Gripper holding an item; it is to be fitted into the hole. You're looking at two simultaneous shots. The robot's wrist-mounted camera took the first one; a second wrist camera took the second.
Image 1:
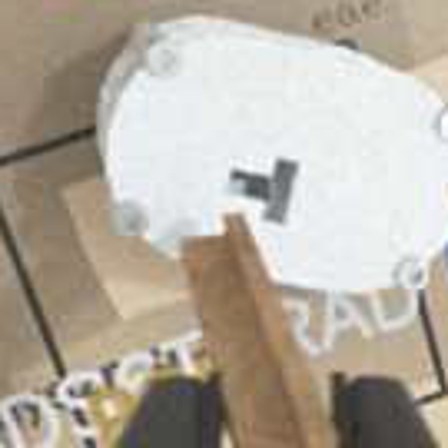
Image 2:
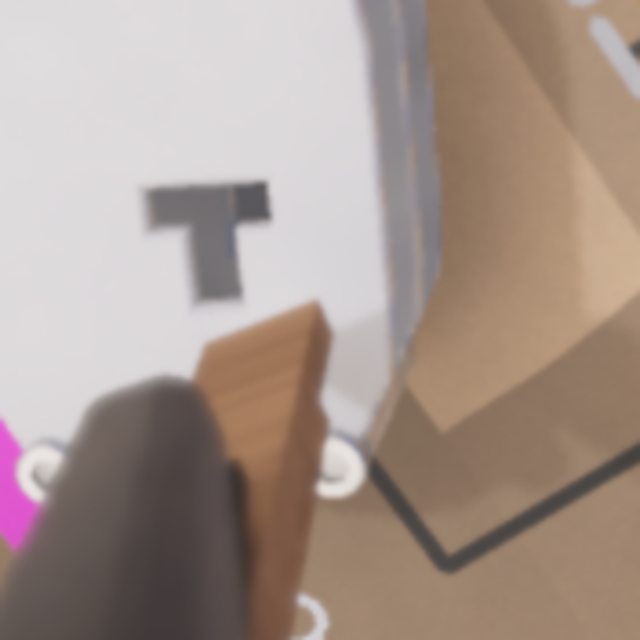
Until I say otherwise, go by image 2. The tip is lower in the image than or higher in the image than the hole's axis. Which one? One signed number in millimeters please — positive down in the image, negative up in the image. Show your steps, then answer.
Tip at [285, 374], hole at [212, 247]
Gap along the axis ≈ 10.4 mm
Pushed straight in, it lands at [311, 330]
Its miss has a component of 76.1 px down in the image
Scale that way ≈ 12.4 px/mm
Offset = 76.1 / 12.4 = 6.1 mm
Answer: 6.1

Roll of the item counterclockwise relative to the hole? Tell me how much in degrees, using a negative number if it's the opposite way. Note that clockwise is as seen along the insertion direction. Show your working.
Across its tip, its midline runs from [229, 396] to [342, 352]
Matched to the hole, that would run from [224, 379] to [347, 369]
So it's rolled about 18° counterclockwise
Answer: 18

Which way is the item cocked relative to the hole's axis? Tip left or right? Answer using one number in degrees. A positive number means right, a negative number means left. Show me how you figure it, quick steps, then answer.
Tip at [285, 374]
20 mm back along its center line: [263, 467]
If it were straight, that would be at [227, 473]
The difference has a component of 34.9 px right
At about 14.96 px/mm, that's 34.9 / 14.96 = 2.3 mm
Its tail end leans asin(2.3 / 20) = 7° that way, so its tip points left
Answer: -7

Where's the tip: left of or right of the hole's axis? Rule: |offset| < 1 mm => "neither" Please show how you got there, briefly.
Tip at [285, 374], hole at [212, 247]
Gap along the axis ≈ 10.4 mm
Pushed straight in, it lands at [311, 330]
Its miss has a component of 100.6 px right
Scale that way ≈ 12.8 px/mm
Offset = 100.6 / 12.8 = 7.9 mm
Answer: right
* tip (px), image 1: [213, 244]
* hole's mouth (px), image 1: [260, 189]
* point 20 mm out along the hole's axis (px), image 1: [285, 221]
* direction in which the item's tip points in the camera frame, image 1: [-0.17, -0.44, 0.88]
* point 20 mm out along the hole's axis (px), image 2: [149, 328]
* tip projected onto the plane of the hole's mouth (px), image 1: [203, 226]
